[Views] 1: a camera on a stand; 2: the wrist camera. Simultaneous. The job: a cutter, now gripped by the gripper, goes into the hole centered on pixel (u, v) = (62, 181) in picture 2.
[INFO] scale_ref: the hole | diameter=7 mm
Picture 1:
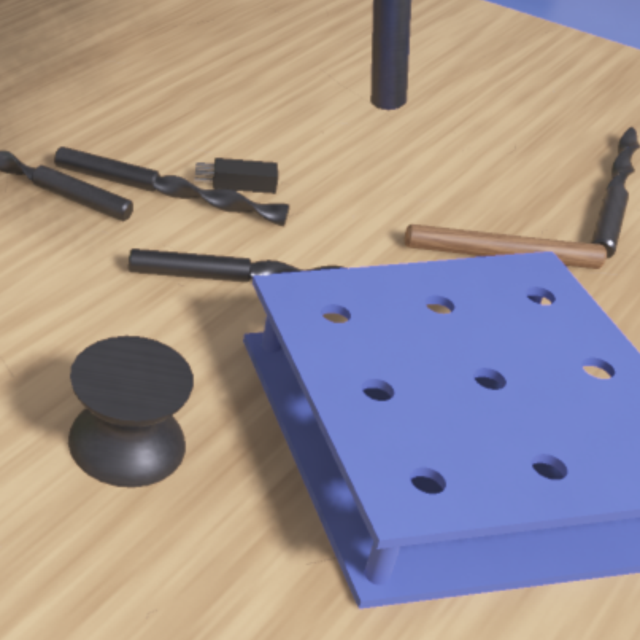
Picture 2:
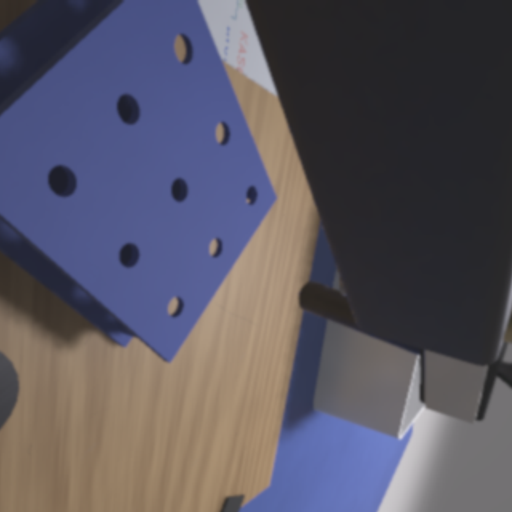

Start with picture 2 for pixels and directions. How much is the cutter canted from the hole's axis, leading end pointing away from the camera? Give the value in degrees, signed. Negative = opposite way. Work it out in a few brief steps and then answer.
If it were straight, the cutter would be seen about 64° from end-on
It's seen about 56° from end-on
Its back end leans 64 - 56 = 8° nearer to the camera, so its leading end points further from the camera
Final answer: +8
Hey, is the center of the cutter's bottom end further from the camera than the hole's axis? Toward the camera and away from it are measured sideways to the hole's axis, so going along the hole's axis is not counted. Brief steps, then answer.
Picture 2: leading end at [306, 294], hole at [62, 181]
Picture 1: leading end at [388, 104], hole at [336, 313]
Let g be the gap along the axis, d the offset away from picture 2's camera, and s the offset downward in picture 2
s ≈ 9.6 mm
In picture 2 it looks 44.0 mm out along the axis: 0.64 g + 0.77 d - 0.04 s = 44.0
In picture 1 it looks 41.1 mm out along the axis: 0.79 g - 0.31 d - 0.53 s = 41.1
Solving: g = 61.1 mm, d = 6.8 mm
Final answer: Yes
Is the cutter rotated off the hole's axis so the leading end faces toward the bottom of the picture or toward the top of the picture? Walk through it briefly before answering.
Leading end at [306, 294]
30 mm back along its center line: [426, 340]
If it were straight, that would be at [435, 332]
The difference has a component of 9.2 px toward the bottom of the picture
At about 4.93 px/mm, that's 9.2 / 4.93 = 1.9 mm
Its back end leans asin(1.9 / 30) = 4° that way, so its leading end points toward the top of the picture
Final answer: Up
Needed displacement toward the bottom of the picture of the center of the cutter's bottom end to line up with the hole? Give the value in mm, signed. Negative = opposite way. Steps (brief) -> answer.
Leading end at [306, 294], hole at [62, 181]
Gap along the axis ≈ 61.2 mm
Pushed straight in, it lands at [82, 229]
Its miss has a component of 41.2 px toward the bottom of the picture
Scale that way ≈ 4.3 px/mm
Offset = 41.2 / 4.3 = 9.6 mm
Final answer: -9.6
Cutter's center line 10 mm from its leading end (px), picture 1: [390, 54]
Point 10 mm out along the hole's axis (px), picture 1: [343, 279]
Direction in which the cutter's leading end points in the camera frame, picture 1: [0.13, 0.83, 0.54]
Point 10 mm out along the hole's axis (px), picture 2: [98, 190]
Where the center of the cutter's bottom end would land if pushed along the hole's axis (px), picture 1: [333, 346]
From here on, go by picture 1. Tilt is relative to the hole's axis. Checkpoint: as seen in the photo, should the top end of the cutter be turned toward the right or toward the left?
right
